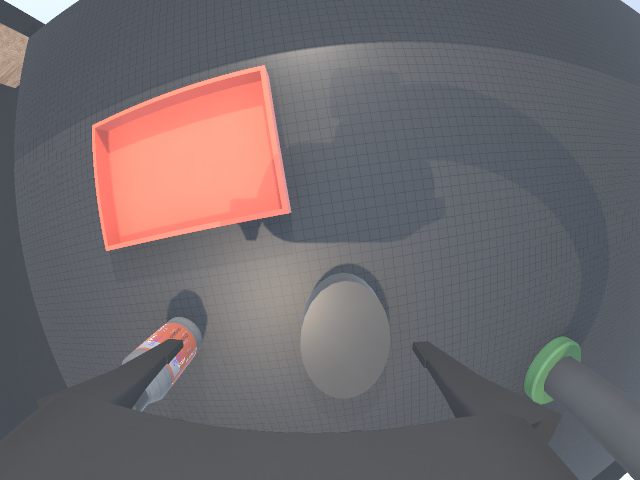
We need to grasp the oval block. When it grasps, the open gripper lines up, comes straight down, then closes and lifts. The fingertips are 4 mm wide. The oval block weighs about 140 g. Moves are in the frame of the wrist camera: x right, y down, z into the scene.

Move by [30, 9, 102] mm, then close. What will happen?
It's held firmly, and lifts cleanly.

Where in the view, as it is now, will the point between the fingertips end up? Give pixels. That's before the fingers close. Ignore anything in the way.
[343, 312]

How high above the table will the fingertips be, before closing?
16 mm
